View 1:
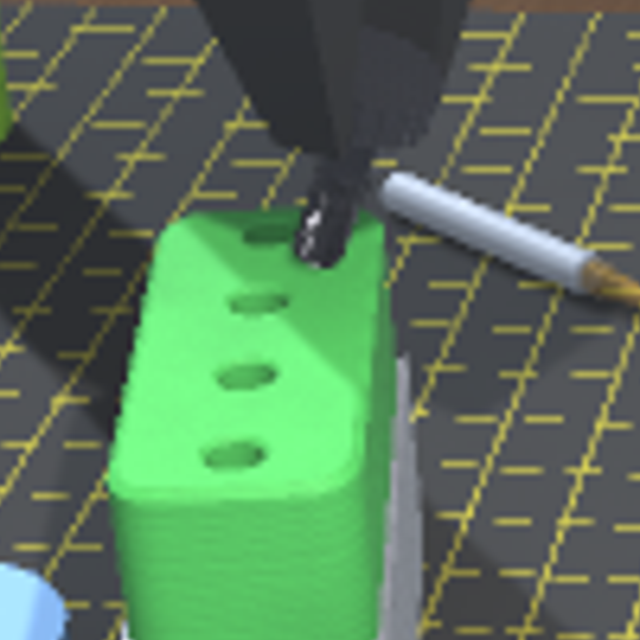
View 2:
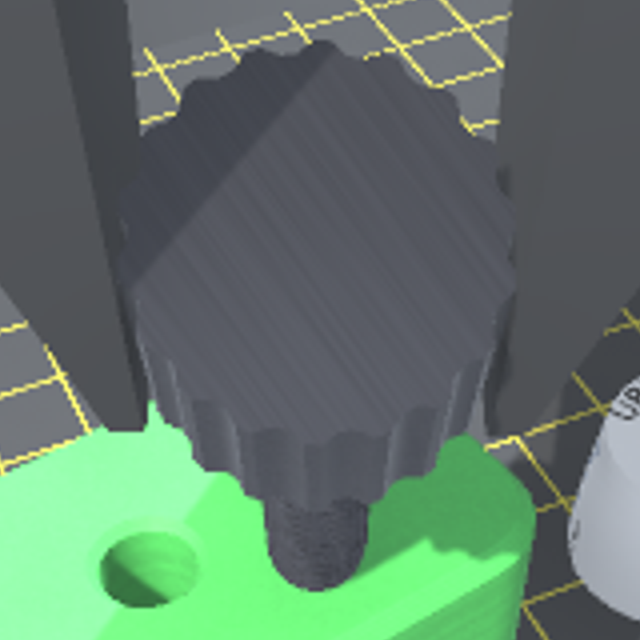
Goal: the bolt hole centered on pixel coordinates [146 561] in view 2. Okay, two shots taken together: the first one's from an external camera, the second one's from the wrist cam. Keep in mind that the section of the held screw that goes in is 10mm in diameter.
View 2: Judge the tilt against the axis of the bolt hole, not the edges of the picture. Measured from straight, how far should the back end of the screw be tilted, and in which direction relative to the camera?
23.2°, away from the camera
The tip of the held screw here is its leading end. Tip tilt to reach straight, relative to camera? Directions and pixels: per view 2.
23.2° toward the camera.
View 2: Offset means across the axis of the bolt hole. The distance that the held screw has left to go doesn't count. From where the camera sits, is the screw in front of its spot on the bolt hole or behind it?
in front
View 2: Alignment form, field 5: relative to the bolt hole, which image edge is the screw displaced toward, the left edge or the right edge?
Right edge
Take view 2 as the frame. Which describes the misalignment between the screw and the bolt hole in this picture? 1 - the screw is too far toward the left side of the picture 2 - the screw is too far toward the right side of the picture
2
